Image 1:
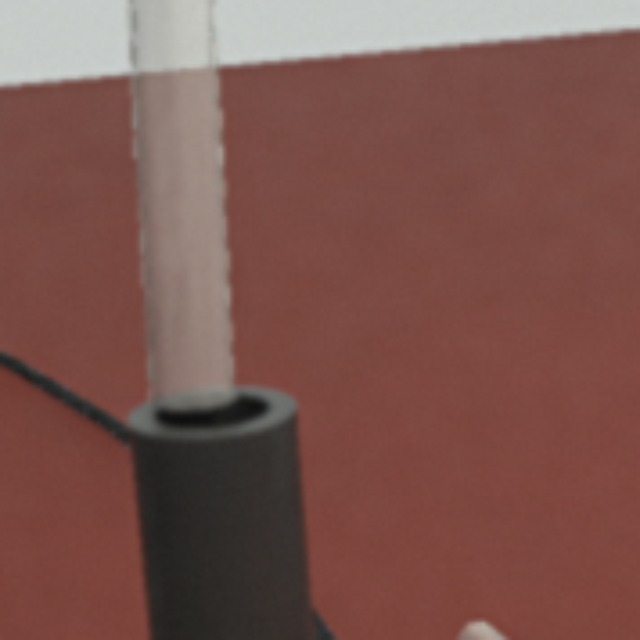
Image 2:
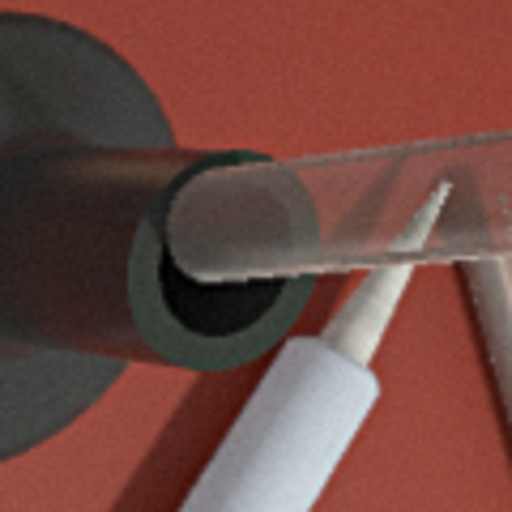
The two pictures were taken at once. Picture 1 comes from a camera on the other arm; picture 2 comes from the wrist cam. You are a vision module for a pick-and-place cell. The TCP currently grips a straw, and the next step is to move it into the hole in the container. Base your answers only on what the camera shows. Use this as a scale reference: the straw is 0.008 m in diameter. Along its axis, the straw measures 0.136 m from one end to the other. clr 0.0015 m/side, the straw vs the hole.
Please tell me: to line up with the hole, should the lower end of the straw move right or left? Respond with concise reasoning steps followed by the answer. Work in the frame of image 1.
Leading end at (192,400), hole at (212,411)
Gap along the axis ≈ 0.5 mm
Pushed straight in, it lands at (192,405)
Its miss has a component of 19.1 px left
Scale that way ≈ 10.82 px/mm
Offset = 19.1 / 10.82 = 1.8 mm
Answer: right
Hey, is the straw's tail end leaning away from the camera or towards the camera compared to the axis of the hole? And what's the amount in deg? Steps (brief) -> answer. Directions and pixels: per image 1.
If it were straight, the straw would be seen about 73° from end-on
It's seen about 78° from end-on
Its tail end leans 78 - 73 = 5° away from the camera, so its leading end points towards the camera
Answer: 5° away
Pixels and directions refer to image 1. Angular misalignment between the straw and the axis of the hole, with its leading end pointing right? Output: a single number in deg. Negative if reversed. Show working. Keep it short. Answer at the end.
Leading end at (192,400)
30 mm back along its center line: (174,78)
If it were straight, that would be at (163,82)
The difference has a component of 11.4 px right
At about 11.08 px/mm, that's 11.4 / 11.08 = 1.0 mm
Its tail end leans asin(1.0 / 30) = 2° that way, so its leading end points left
Answer: -2
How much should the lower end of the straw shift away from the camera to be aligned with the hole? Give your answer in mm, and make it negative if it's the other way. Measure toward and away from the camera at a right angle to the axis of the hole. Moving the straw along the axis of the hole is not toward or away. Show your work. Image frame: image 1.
Image 1: leading end at (192,400), hole at (212,411)
Image 2: leading end at (216,224), hole at (227,258)
Let g be the gap along the axis, d the offset away from image 1's camera, and s the offset to the right in image 1
s ≈ -1.8 mm
In image 1 it looks 1.2 mm out along the axis: 0.95 g + 0.3 d = 1.2
In image 2 it looks -2.3 mm across the axis (down is positive): -1.0 d - 0.02 s = -2.3
Solving: g = 0.5 mm, d = 2.3 mm
Answer: -2.3
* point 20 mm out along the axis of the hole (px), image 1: (194,200)
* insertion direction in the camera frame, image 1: [0.07, 0.97, 0.24]
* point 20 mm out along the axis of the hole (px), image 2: (379,271)
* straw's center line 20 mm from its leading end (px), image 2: (380,206)
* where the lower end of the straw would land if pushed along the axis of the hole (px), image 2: (212,224)
